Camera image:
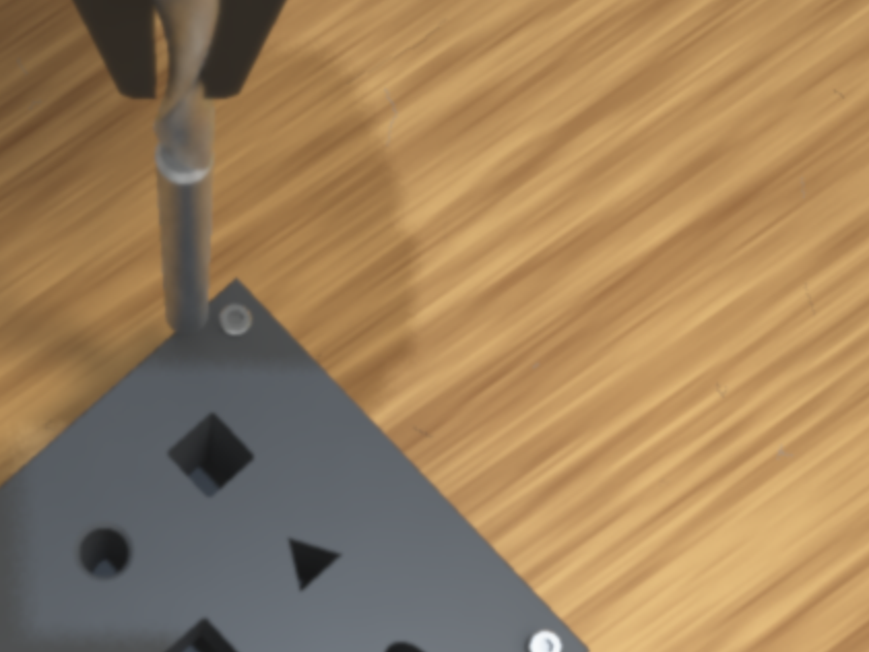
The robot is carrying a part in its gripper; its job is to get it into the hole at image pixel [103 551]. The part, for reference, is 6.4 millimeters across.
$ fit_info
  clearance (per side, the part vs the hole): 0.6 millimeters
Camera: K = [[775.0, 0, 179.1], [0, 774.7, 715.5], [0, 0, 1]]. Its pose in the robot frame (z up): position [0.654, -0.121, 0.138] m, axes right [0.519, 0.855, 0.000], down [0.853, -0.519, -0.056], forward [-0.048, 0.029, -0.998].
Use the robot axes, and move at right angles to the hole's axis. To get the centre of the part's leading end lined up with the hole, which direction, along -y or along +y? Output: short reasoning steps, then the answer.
Move right ≈ -16.1 mm, along [0.43, 0.90, 0.00]
Move to the far side ≈ -34.1 mm, along [-0.90, 0.43, 0.00]
y: -16.1 × 0.9 + -34.1 × 0.43 = -29.2 mm
Answer: -y
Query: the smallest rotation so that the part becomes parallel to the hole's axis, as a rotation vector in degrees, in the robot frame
[-2, -1, 0]
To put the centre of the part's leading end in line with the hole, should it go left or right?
Left
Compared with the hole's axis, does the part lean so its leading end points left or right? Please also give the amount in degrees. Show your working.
Leading end at (186, 315)
30 mm back along its center line: (184, 171)
If it were straight, that would be at (189, 162)
The difference has a component of 5.2 px left
At about 8.95 px/mm, that's 5.2 / 8.95 = 0.6 mm
Its top leans asin(0.6 / 30) = 1° that way, so its leading end points right
Answer: 1° right
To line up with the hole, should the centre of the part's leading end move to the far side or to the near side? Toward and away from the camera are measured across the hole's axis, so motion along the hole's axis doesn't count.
Near side
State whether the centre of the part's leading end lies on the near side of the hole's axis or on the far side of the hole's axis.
Far side
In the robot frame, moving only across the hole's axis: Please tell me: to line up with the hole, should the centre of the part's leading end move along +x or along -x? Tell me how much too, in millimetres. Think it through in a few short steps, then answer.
Move right ≈ -16.1 mm, along [0.43, 0.90, 0.00]
Move to the far side ≈ -34.1 mm, along [-0.90, 0.43, 0.00]
x: -16.1 × 0.43 + -34.1 × -0.9 = 23.8 mm
Answer: 23.8 mm +x
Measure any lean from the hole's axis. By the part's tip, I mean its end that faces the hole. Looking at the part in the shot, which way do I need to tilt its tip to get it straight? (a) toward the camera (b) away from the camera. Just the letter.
a
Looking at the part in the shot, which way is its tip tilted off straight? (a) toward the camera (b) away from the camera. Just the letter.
b
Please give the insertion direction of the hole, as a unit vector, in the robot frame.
[0.00, 0.00, -1.00]
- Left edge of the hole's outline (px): (78, 553)
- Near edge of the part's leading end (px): (188, 332)
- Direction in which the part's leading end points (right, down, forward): [0.02, 0.02, 1.00]
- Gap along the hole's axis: 1.1 mm
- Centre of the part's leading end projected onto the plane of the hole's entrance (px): (186, 320)
